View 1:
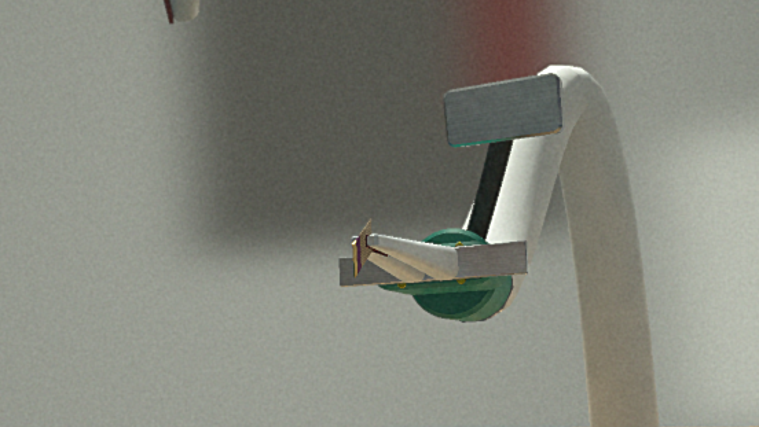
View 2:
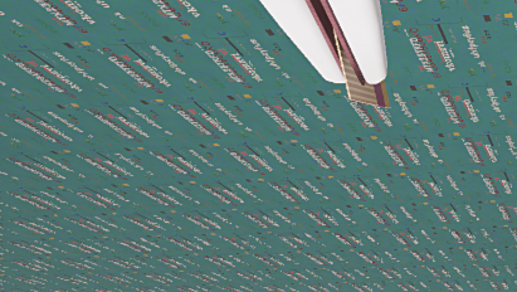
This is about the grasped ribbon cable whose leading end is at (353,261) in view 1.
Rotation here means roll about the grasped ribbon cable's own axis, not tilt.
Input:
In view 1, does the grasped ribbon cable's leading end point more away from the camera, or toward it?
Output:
Toward
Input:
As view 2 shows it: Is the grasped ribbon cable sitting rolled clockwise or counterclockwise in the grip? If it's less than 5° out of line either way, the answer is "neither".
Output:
Counterclockwise
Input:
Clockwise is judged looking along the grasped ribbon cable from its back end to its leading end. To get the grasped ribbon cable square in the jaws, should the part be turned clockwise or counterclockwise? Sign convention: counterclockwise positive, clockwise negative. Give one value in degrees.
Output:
-10
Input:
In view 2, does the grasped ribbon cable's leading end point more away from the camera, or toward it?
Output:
Away
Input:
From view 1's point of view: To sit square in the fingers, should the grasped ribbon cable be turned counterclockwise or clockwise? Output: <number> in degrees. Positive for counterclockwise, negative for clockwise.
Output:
10
